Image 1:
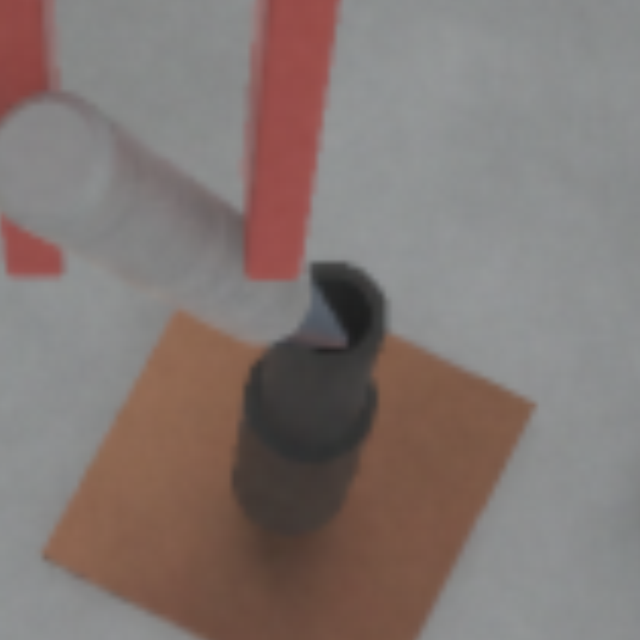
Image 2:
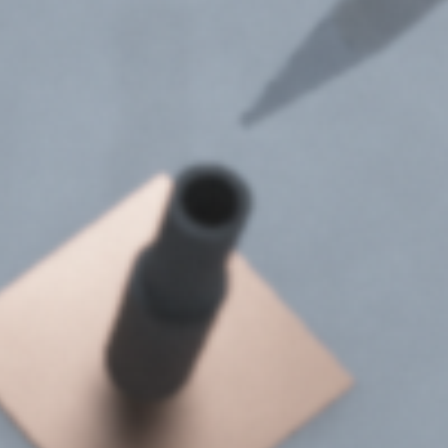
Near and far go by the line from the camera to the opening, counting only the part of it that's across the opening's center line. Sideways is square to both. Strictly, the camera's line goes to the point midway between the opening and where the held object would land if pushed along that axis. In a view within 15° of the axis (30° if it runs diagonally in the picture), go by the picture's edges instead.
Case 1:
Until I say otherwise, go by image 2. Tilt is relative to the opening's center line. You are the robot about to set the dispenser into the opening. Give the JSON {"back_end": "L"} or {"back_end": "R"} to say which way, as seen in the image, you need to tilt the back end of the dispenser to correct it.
{"back_end": "L"}
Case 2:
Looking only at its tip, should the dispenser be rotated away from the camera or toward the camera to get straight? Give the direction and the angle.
Away from the camera, 11°
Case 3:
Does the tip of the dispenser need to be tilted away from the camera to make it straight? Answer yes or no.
yes
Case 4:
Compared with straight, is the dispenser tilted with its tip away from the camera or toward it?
It's tilted with its tip toward the camera.
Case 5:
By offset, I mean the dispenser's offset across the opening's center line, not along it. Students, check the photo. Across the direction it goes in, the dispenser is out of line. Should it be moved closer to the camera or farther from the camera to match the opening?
Closer
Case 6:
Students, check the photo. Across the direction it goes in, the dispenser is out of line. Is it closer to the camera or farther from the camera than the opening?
Farther
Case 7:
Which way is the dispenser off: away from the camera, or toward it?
away
